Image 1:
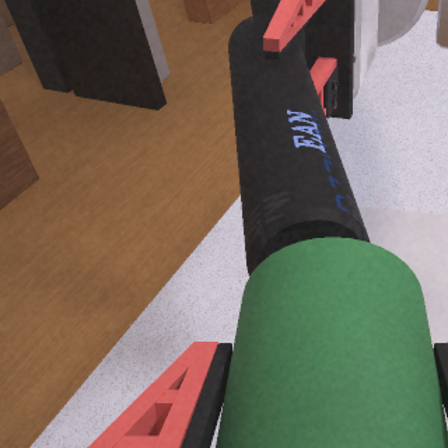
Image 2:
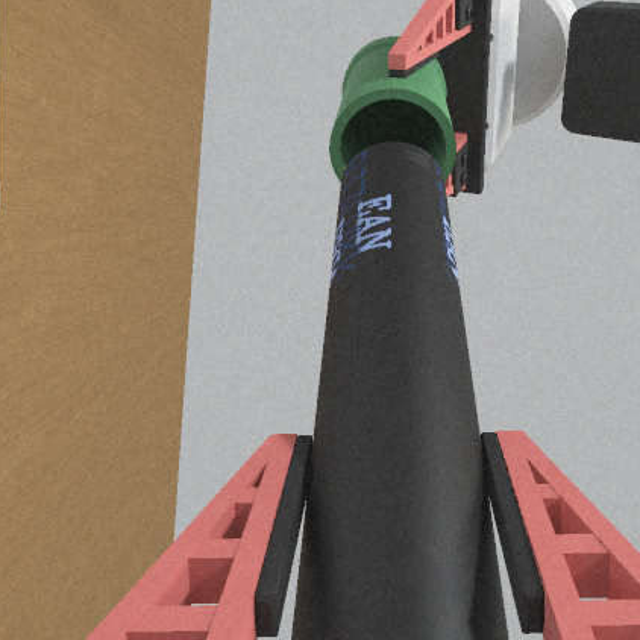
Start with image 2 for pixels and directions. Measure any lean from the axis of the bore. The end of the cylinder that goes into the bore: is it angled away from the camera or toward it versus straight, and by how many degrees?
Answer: Toward the camera, 10.6°

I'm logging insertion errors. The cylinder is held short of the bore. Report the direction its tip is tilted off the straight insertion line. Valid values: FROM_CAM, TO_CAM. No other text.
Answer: TO_CAM

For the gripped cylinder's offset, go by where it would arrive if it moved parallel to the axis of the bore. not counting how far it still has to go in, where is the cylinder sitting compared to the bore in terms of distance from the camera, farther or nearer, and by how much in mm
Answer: farther, 4.6 mm
